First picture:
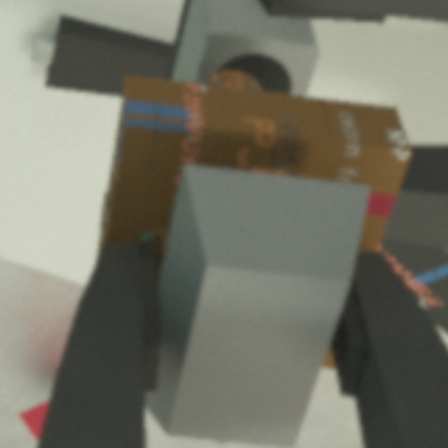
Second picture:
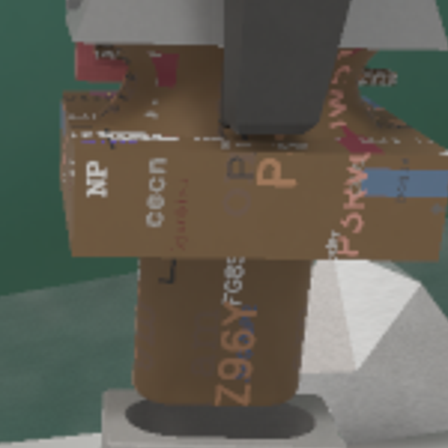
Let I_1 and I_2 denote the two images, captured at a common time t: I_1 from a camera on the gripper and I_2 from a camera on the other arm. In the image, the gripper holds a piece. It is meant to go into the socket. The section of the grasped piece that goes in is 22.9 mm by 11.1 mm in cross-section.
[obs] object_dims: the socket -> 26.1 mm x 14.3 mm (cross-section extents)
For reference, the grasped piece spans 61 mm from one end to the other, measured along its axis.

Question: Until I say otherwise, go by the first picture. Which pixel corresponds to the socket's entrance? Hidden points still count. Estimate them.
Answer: (242, 118)
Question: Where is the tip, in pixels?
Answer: (223, 125)
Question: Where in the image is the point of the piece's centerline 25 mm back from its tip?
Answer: (233, 209)
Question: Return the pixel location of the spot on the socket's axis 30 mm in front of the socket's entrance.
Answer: (258, 219)
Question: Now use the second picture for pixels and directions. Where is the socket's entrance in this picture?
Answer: (220, 417)
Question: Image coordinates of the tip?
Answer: (214, 391)
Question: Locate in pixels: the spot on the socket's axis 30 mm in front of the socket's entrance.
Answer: (238, 197)
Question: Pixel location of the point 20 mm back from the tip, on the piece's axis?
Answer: (226, 248)
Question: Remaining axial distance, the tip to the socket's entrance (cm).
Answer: 0.24 cm
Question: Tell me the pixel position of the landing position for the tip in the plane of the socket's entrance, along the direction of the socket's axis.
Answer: (213, 407)
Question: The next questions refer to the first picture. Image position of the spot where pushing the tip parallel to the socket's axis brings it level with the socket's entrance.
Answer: (222, 118)
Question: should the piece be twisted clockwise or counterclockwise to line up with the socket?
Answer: clockwise
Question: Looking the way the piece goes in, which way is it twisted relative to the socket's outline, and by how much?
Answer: Counterclockwise, 3°
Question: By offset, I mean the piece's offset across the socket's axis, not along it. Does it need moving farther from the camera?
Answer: Yes.
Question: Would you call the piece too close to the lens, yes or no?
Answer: Yes
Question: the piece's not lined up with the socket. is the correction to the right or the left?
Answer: to the right
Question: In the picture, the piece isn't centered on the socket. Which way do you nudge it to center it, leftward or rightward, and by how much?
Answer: Rightward, 3.5 mm
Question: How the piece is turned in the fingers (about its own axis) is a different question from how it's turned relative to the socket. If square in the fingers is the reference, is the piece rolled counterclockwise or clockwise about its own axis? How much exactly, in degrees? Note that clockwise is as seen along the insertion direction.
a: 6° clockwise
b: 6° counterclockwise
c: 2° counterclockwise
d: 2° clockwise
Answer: a
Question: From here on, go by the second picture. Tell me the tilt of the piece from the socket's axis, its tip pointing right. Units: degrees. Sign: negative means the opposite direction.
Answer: 0
